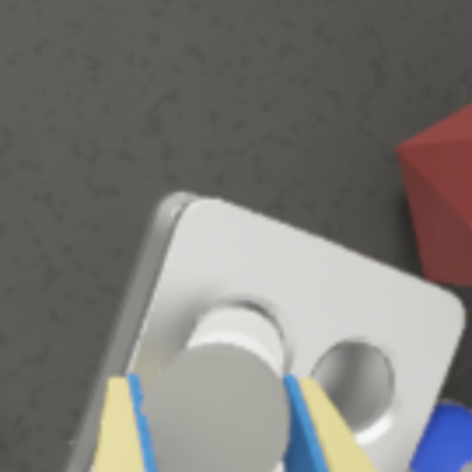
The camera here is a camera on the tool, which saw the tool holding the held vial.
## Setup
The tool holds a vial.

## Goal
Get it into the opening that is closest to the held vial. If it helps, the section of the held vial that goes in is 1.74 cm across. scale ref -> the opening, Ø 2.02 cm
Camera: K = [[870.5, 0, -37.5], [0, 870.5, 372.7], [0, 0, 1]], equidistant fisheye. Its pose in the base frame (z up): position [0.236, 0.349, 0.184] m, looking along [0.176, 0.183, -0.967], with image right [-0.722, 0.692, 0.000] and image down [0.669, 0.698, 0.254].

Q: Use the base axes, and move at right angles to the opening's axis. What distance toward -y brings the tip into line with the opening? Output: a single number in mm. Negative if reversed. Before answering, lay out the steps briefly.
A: Move to the right ≈ 3.8 mm, along [-0.72, 0.69, 0.00]
Move toward the bottom of the picture ≈ 1.8 mm, along [0.69, 0.72, 0.00]
y: 3.8 × 0.69 + 1.8 × 0.72 = 3.9 mm
So: -3.9

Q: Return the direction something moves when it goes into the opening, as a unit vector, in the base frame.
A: [0.00, 0.00, -1.00]

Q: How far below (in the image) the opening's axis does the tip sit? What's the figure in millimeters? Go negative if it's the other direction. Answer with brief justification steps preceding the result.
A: Tip at [236, 354], opening at [240, 352]
Gap along the axis ≈ 8.9 mm
Pushed straight in, it lands at [222, 343]
Its miss has a component of 9.1 px toward the top of the picture
Scale that way ≈ 5.03 px/mm
Offset = 9.1 / 5.03 = 1.8 mm
So: -1.8

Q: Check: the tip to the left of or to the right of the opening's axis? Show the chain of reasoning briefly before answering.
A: Tip at [236, 354], opening at [240, 352]
Gap along the axis ≈ 8.9 mm
Pushed straight in, it lands at [222, 343]
Its miss has a component of 18.4 px to the left
Scale that way ≈ 4.84 px/mm
Offset = 18.4 / 4.84 = 3.8 mm
So: Left

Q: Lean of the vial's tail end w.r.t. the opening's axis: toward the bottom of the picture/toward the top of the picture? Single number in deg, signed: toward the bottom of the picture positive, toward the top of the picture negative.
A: 0
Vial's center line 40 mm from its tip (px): [216, 417]
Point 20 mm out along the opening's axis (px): [274, 379]
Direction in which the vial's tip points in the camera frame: [0.37, -0.24, 0.90]
